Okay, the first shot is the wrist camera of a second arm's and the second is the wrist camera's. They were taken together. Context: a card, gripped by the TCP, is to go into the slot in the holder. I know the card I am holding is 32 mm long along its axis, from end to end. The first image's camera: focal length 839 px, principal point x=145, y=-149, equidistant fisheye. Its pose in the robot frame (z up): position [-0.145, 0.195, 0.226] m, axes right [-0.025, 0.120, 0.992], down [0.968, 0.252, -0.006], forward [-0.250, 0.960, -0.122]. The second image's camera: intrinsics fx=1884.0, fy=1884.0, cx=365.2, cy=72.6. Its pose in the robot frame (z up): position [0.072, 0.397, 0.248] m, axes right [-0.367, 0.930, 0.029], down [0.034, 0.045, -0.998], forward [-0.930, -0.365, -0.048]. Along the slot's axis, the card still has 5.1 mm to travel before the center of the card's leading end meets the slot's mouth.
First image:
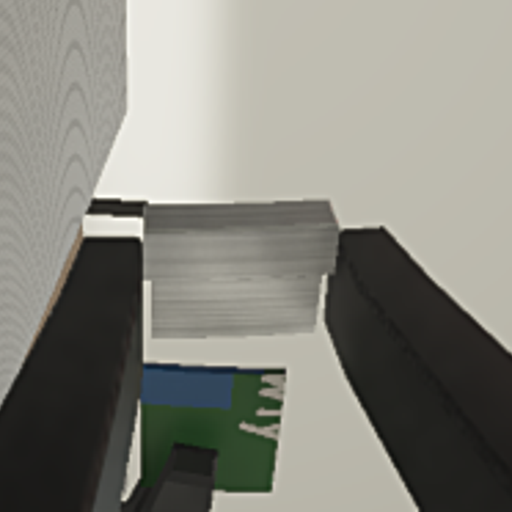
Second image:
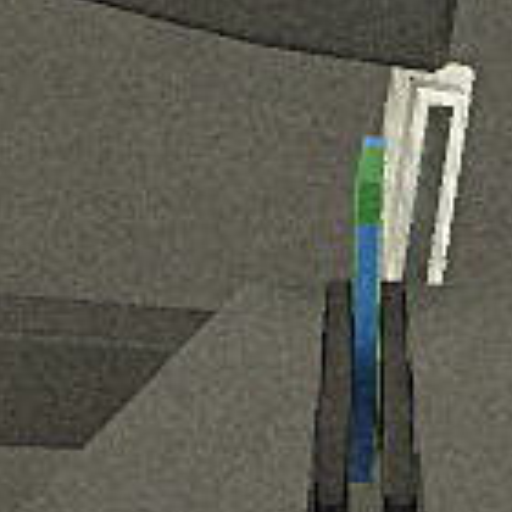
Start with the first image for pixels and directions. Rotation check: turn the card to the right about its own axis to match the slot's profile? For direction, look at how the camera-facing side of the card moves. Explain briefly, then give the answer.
Across its leading end, its midline runs from x=141, y=364 to x=286, y=371
Matched to the slot, that would run from x=140, y=370 to x=285, y=365
So it's rolled about 7° to the left
Answer: yes
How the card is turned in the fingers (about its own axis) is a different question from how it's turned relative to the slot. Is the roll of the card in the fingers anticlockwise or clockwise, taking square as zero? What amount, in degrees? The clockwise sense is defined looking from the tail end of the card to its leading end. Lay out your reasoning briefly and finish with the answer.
Across its leading end, its midline runs from x=141, y=364 to x=286, y=371
Square in the fingers, that would run from x=141, y=363 to x=286, y=372
So it's rolled about 2° clockwise
Answer: clockwise, 2°
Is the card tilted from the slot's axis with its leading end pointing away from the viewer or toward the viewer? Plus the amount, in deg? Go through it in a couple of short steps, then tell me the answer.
Leading end at x=213, y=369
20 mm back along its center line: x=209, y=447
If it were straight, that would be at x=208, y=443
The difference has a component of 3.8 px toward the viewer
At about 3.94 px/mm, that's 3.8 / 3.94 = 1.0 mm
Its tail end leans asin(1.0 / 20) = 3° that way, so its leading end points away from the viewer
Answer: away, 3°
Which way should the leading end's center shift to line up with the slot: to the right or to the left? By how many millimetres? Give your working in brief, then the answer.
Leading end at x=213, y=369, slot at x=232, y=328
Gap along the axis ≈ 5.1 mm
Pushed straight in, it lands at x=214, y=347
Its miss has a component of 16.5 px to the left
Scale that way ≈ 6.08 px/mm
Offset = 16.5 / 6.08 = 2.7 mm
Answer: right, 2.7 mm
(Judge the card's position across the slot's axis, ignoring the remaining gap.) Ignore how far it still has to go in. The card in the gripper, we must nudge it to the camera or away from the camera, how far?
Away from the camera, 5.1 mm.
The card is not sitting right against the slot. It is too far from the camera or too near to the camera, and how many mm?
Too near to the camera, by 5.1 mm.
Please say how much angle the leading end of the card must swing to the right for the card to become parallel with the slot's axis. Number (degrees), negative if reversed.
0
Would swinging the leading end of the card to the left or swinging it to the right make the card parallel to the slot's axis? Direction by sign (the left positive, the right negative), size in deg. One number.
0
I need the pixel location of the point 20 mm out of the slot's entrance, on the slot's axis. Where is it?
x=226, y=407
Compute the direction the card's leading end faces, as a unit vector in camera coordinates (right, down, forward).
[0.00, -0.99, -0.10]
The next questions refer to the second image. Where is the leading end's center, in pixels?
x=371, y=264
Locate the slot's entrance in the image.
x=422, y=228
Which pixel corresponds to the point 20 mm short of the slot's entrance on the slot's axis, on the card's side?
x=436, y=264
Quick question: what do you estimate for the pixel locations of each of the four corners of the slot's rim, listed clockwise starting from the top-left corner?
x=428, y=103, x=454, y=106, x=415, y=352, x=390, y=349
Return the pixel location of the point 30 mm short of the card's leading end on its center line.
x=365, y=327
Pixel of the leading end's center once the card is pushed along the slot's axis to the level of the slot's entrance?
x=369, y=254
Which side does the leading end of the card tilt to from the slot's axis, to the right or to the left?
right
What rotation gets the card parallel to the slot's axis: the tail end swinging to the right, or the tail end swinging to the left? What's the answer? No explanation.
right
